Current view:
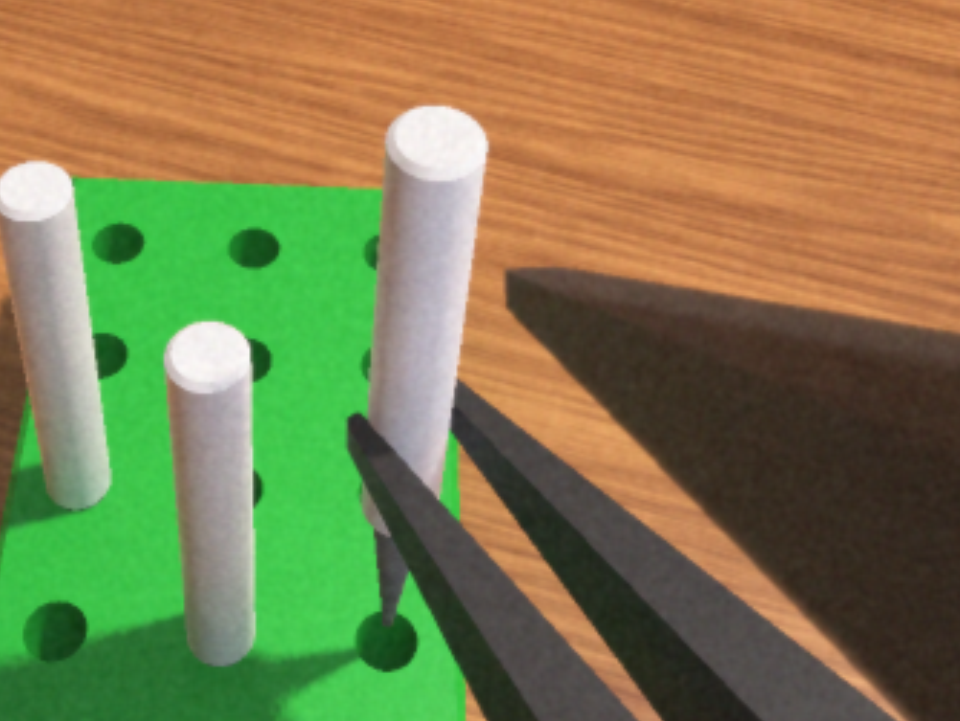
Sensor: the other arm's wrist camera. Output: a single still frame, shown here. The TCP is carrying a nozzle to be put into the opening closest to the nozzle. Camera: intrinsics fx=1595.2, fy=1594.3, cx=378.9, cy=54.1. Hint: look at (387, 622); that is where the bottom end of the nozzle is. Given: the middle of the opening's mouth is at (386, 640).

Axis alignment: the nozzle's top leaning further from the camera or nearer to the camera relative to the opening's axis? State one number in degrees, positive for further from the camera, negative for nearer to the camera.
-0.5
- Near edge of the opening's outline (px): (383, 671)
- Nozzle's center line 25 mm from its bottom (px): (395, 543)
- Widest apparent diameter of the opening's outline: 63 px
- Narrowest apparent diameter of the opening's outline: 60 px
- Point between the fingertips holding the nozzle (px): (390, 400)
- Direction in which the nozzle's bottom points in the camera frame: [-0.04, 0.71, 0.70]
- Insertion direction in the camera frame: [-0.05, 0.72, 0.69]
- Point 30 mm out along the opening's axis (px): (396, 548)
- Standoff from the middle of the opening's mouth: 7.8 mm
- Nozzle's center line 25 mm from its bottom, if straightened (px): (395, 542)
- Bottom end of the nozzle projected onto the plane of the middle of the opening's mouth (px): (385, 645)
